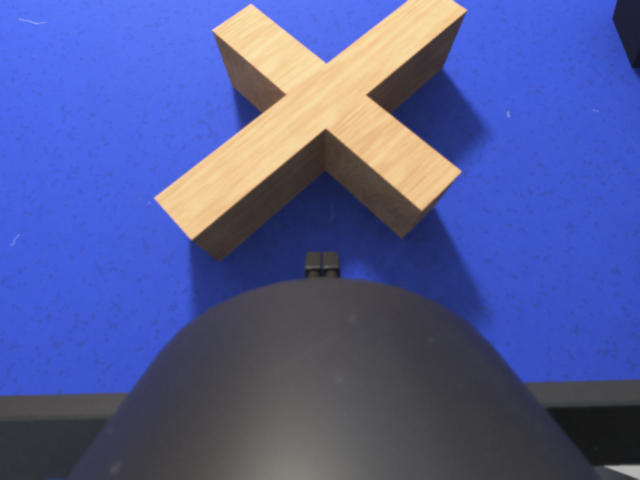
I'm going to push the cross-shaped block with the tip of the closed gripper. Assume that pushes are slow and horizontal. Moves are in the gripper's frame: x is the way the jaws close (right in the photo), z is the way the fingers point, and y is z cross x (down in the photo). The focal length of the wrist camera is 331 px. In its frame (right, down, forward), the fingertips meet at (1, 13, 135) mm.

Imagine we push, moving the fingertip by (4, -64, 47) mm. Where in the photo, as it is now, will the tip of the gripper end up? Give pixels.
(327, 109)

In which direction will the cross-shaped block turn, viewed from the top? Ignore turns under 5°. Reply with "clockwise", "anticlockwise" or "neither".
neither

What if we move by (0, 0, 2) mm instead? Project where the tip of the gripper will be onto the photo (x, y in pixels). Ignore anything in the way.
(322, 269)

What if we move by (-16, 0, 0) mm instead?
(282, 272)
